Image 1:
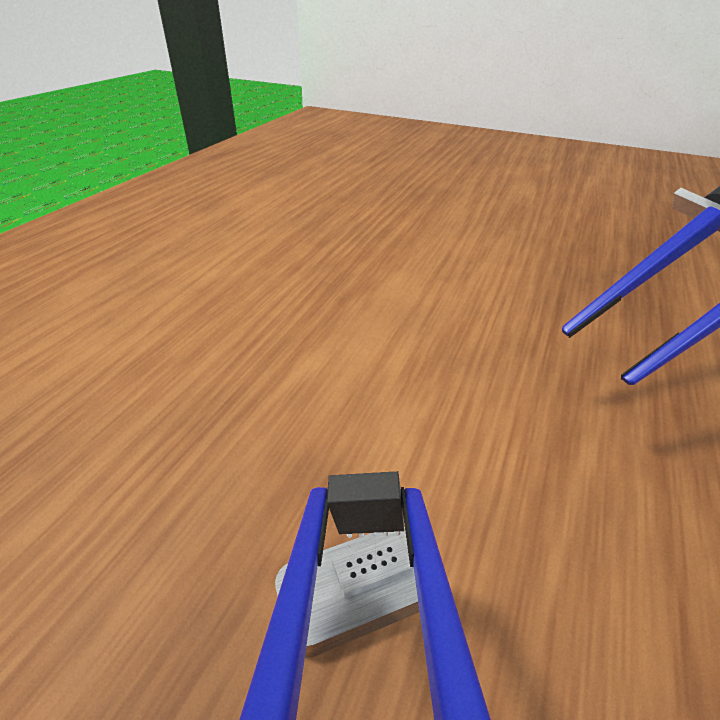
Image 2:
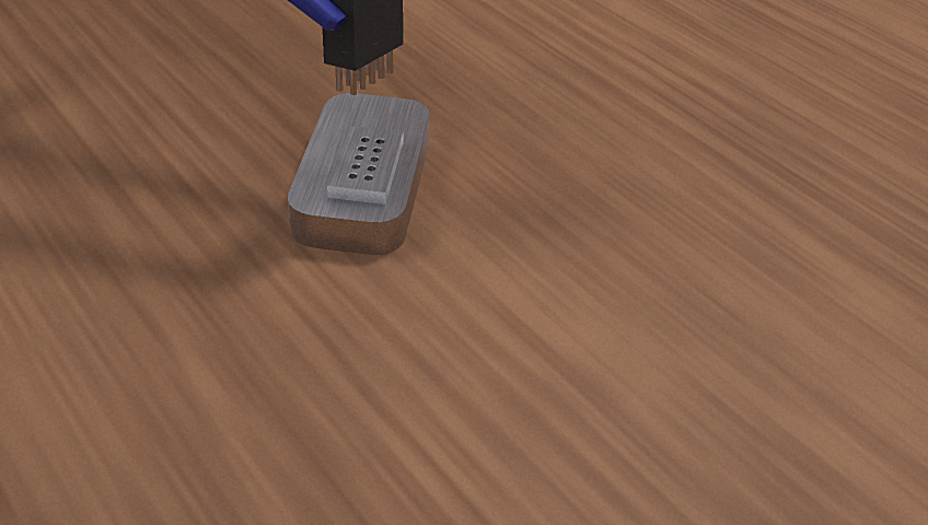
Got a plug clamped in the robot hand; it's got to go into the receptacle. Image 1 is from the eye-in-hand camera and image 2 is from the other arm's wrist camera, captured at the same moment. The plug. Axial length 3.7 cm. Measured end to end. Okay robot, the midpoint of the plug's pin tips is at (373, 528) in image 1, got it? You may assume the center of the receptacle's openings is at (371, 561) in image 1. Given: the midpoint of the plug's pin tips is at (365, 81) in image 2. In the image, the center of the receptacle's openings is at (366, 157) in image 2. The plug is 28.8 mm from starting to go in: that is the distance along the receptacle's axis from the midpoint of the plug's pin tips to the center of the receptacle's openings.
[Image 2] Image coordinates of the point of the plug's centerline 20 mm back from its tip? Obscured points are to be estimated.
(363, 17)
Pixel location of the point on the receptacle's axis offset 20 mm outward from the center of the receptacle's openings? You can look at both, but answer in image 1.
(373, 539)
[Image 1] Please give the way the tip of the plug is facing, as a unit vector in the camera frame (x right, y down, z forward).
[0.13, 0.68, 0.72]
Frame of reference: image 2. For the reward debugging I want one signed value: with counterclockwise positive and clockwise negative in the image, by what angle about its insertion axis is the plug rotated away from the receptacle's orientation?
-22°
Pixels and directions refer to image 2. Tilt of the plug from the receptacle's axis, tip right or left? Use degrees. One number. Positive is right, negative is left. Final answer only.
1
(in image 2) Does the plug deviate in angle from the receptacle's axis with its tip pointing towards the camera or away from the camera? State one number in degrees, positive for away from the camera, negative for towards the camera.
-10
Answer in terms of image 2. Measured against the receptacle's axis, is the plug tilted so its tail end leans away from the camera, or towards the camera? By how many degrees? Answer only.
away, 10°
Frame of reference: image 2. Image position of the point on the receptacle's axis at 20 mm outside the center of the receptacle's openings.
(365, 105)
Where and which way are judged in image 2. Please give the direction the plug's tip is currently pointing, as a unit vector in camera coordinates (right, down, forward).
[-0.02, 0.85, 0.53]
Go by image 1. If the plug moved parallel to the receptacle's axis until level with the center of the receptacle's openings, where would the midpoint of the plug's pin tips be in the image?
(371, 561)
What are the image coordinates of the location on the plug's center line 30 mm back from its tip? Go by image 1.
(365, 494)
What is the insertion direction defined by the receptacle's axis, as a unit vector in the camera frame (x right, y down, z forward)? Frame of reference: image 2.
[-0.05, 0.74, 0.67]
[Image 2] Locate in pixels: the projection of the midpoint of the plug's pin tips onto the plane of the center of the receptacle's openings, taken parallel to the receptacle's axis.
(366, 157)
